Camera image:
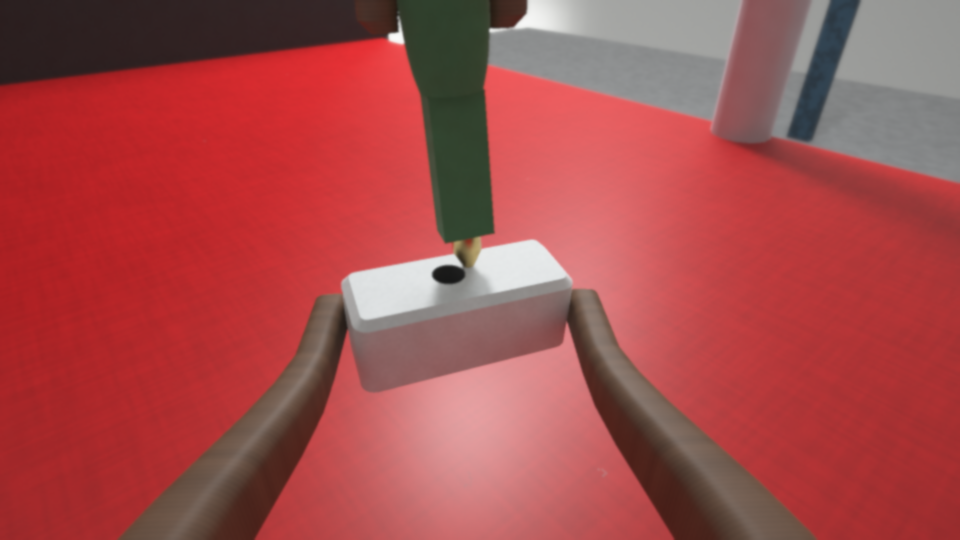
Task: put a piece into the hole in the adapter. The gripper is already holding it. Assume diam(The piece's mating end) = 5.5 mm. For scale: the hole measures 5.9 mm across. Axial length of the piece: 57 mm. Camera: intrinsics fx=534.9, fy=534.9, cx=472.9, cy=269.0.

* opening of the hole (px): (448, 274)
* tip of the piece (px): (468, 264)
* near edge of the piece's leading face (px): (468, 267)
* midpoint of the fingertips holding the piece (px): (443, 29)
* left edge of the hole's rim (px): (432, 274)
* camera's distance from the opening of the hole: 9.9 cm
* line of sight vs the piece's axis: 61.2°
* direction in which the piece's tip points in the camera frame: [0.08, 0.87, 0.49]
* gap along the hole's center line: 0 mm
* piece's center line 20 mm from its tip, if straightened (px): (470, 166)
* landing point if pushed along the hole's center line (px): (468, 266)
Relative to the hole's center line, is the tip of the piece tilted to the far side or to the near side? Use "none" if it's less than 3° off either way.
near side
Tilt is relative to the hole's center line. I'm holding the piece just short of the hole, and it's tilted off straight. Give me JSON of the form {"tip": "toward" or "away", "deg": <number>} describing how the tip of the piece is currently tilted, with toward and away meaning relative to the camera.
{"tip": "toward", "deg": 6.1}
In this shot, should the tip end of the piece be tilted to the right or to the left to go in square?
It should be tilted to the left.
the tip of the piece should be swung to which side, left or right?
left
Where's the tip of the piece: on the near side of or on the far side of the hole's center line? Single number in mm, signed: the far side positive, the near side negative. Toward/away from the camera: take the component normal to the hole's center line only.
3
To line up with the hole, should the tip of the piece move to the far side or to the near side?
near side
